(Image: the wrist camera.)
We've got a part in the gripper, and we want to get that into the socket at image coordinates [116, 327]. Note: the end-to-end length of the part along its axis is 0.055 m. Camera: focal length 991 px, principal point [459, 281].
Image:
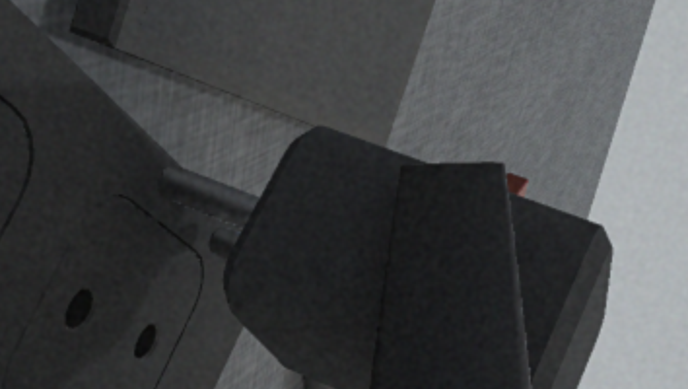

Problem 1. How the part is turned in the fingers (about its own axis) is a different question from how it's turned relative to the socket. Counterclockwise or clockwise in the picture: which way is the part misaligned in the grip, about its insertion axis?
counterclockwise

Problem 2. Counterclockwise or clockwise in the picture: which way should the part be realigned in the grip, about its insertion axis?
clockwise

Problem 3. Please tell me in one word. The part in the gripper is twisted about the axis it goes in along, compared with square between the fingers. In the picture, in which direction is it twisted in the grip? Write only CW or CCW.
CCW

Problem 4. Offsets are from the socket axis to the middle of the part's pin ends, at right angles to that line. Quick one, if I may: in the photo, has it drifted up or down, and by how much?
Up, 17.8 mm

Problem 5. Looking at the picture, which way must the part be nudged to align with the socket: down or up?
Down

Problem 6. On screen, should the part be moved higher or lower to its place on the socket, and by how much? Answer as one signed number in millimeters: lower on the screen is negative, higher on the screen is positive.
-17.8 mm

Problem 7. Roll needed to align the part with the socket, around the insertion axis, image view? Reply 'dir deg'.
ccw 5

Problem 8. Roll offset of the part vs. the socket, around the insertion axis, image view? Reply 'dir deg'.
cw 5

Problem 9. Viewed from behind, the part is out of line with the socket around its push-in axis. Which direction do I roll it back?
Counterclockwise

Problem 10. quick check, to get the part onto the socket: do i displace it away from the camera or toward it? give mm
toward the camera, 1.6 mm

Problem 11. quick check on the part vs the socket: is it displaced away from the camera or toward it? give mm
away from the camera, 1.6 mm
